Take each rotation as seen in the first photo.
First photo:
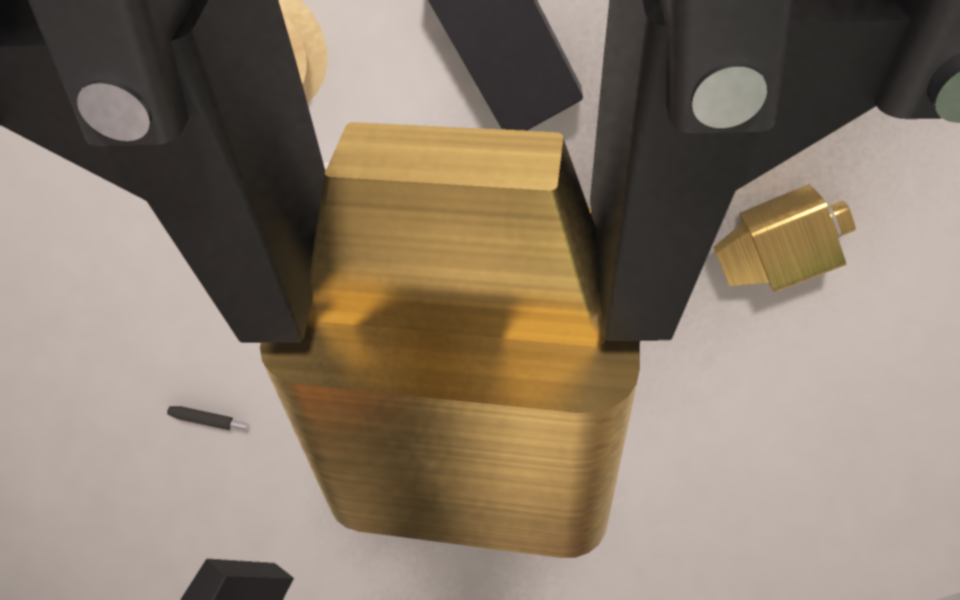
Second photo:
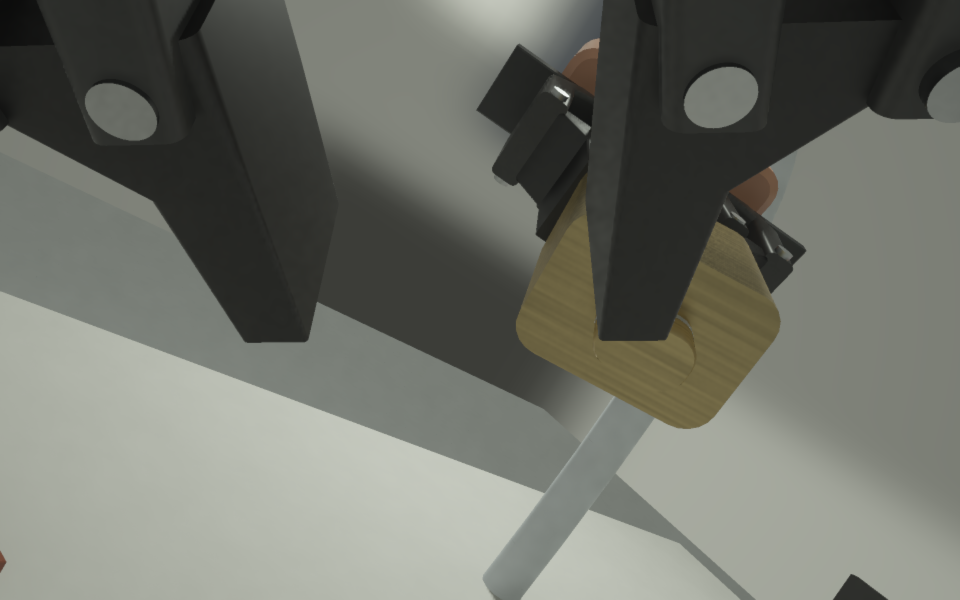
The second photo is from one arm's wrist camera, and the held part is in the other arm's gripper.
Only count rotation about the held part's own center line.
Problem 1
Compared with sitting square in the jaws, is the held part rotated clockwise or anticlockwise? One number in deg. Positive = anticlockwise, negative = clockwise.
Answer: -7
